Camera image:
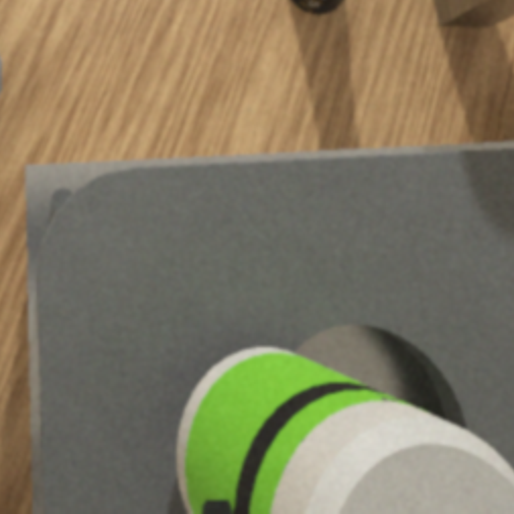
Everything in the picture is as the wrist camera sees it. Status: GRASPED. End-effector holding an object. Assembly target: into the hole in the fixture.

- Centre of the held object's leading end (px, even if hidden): (264, 451)
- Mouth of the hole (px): (369, 433)
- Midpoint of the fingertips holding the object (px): (357, 508)
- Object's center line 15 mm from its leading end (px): (314, 491)
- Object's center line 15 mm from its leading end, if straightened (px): (295, 488)
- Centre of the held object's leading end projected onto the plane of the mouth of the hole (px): (257, 443)
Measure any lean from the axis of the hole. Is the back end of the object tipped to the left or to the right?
right
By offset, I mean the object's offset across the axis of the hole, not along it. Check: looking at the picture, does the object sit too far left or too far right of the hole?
Too far left
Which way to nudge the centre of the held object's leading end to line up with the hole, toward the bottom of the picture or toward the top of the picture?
Up
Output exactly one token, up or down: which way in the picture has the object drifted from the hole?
down
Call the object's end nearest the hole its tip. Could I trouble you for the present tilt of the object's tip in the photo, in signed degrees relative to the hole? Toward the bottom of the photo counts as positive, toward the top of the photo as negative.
-1.9°
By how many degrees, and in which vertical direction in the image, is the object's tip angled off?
1.9° up
